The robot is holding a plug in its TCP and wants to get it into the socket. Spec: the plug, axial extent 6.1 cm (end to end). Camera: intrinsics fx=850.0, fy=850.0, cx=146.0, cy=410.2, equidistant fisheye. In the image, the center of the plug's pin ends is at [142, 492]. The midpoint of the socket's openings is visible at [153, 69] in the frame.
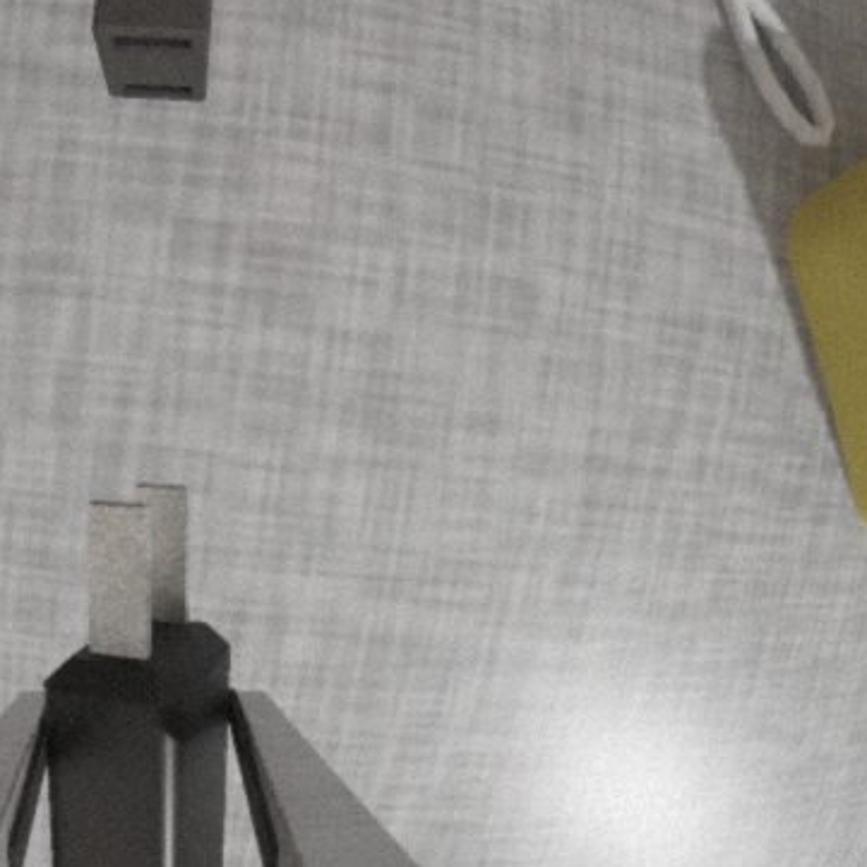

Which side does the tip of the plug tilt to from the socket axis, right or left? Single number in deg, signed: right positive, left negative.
-4
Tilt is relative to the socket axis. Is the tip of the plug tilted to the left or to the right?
The tip is tilted to the left.
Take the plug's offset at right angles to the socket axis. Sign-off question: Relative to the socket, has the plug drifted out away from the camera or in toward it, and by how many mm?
Out away from the camera, 5 mm
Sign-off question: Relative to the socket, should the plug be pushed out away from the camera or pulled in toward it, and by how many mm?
In toward the camera, 5 mm
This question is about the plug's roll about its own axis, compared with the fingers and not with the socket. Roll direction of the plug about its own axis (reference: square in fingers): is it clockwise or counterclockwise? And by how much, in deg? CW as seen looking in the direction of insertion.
Counterclockwise, 21°
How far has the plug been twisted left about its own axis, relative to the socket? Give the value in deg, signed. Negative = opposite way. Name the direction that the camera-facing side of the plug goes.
18
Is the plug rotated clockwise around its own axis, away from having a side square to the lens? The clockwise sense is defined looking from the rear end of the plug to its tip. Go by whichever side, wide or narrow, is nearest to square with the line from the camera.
No
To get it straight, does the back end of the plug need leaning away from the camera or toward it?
Toward the camera
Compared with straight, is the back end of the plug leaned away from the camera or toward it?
Away from the camera
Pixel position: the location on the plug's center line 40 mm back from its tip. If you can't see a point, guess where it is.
[142, 822]
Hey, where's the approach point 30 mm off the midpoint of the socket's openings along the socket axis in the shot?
[131, 347]
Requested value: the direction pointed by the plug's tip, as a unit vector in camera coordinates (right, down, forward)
[0.00, -1.00, -0.06]
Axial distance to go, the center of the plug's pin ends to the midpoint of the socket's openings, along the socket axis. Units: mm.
45 mm
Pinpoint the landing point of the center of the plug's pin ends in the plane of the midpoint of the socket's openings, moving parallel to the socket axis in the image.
[173, 86]
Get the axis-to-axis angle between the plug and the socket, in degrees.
5°
